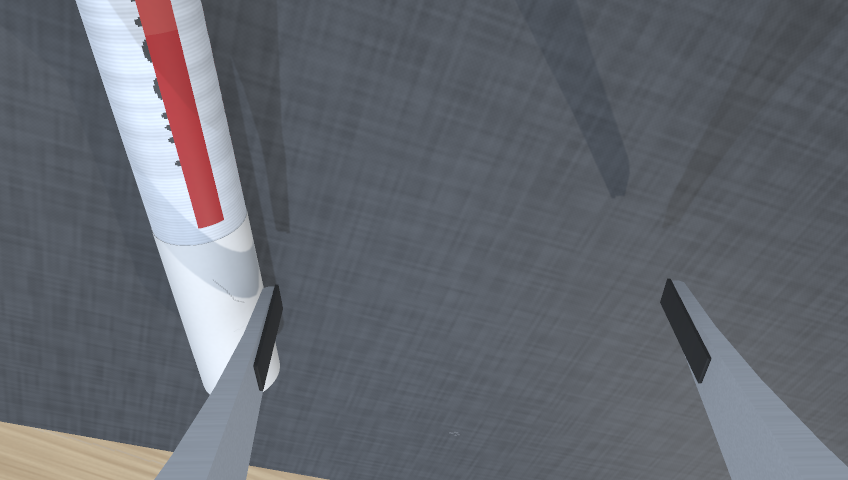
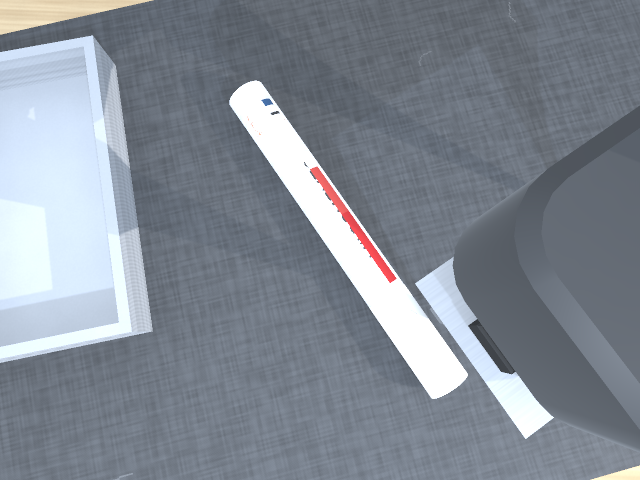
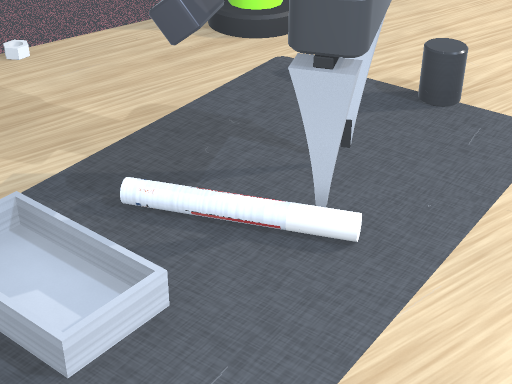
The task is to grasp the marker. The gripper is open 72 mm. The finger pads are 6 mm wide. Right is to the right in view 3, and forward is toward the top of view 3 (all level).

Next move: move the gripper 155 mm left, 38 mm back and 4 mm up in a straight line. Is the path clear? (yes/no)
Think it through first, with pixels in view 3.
Path of the gripper's tip: (334, 174) to (64, 200)
Height above the table: 11 mm to 16 mm
After 6 mm, a finger hits the marker at (315, 208).
Answer: no
